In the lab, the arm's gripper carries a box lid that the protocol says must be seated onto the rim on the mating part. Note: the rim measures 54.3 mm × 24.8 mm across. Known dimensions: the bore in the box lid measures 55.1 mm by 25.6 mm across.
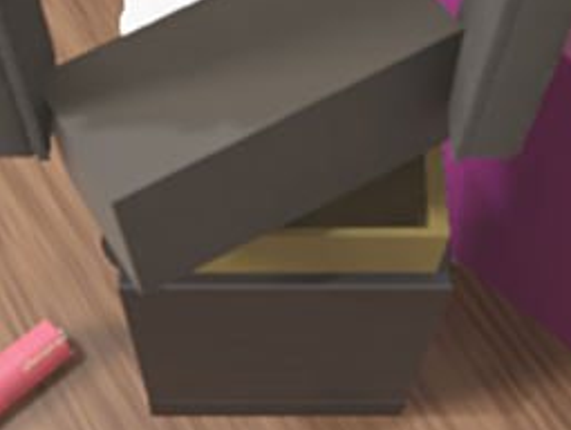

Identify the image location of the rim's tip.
(286,172)
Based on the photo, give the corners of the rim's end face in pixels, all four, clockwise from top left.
(131,110), (440,110), (449,236), (125,236)
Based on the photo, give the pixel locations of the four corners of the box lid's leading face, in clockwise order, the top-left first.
(70,181), (361,39), (451,140), (143,298)
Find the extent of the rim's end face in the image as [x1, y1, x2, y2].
[125, 110, 449, 236]
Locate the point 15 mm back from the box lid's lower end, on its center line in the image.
(249,91)
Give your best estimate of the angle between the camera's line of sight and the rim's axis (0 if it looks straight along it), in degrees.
35
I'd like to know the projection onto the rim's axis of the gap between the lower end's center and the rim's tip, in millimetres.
3.3
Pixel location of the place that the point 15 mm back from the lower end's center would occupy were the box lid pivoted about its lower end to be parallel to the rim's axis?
(259,102)
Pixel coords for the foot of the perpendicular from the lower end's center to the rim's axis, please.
(287,160)
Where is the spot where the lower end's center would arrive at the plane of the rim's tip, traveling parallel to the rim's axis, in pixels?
(258,173)
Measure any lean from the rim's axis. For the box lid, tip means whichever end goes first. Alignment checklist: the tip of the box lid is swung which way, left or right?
right
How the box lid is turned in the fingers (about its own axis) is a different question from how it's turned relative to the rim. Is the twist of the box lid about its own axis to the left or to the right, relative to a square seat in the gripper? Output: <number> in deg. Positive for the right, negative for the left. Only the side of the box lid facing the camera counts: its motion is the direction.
29
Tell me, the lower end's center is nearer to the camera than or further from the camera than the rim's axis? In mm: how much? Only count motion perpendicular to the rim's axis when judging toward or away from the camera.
0.4 mm nearer
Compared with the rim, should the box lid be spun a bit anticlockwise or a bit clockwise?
clockwise
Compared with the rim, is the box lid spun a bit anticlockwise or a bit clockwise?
anticlockwise
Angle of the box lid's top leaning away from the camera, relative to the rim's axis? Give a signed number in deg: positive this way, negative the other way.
8
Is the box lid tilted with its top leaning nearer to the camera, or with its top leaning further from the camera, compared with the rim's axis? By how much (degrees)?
8° further
